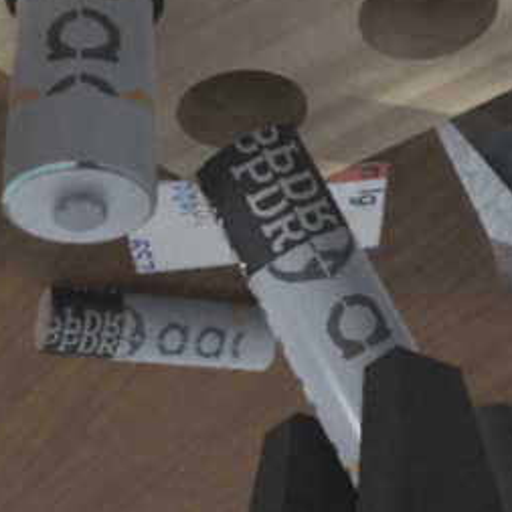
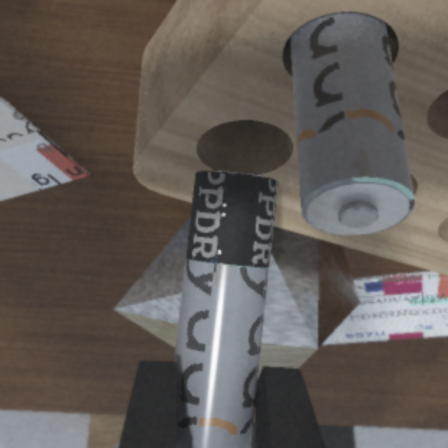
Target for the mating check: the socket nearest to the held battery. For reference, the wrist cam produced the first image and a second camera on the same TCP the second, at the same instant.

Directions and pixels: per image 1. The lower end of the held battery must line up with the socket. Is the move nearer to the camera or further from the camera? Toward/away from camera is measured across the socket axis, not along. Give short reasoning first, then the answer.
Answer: Image 1: tip at (243, 151), socket at (242, 111)
Image 2: tip at (236, 175), socket at (244, 149)
Let g be the gap along the axis, d the offset away from image 1's camera, and s the offset to the right in image 1
s ≈ -0.3 mm
In image 1 it looks 5.0 mm out along the axis: 0.8 g + 0.6 d = 5.0
In image 2 it looks -1.4 mm across the axis (right is positive): -0.91 d + 0.41 s = -1.4
Solving: g = 5.2 mm, d = 1.4 mm
=> nearer
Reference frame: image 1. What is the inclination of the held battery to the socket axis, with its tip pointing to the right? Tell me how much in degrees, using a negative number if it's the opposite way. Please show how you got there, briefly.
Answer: Tip at (243, 151)
20 mm back along its center line: (318, 290)
If it were straight, that would be at (256, 293)
The difference has a component of 64.0 px to the right
At about 8.43 px/mm, that's 64.0 / 8.43 = 7.6 mm
Its rear end leans asin(7.6 / 20) = 22° that way, so its tip points to the left
=> -22
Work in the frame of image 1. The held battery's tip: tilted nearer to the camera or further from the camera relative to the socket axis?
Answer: nearer
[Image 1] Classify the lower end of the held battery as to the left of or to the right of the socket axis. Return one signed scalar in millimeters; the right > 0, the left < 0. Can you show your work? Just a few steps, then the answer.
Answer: Tip at (243, 151), socket at (242, 111)
Gap along the axis ≈ 5.3 mm
Pushed straight in, it lands at (240, 118)
Its miss has a component of 2.4 px to the left
Scale that way ≈ 7.77 px/mm
Offset = 2.4 / 7.77 = 0.3 mm
=> -0.3
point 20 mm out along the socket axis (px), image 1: (254, 247)
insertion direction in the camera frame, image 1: [-0.13, -0.80, 0.59]
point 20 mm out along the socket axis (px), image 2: (246, 251)
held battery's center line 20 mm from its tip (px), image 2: (224, 292)
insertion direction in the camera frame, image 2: [0.02, -0.83, 0.55]
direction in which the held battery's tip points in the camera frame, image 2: [0.11, -0.99, 0.08]
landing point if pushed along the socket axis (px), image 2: (236, 150)
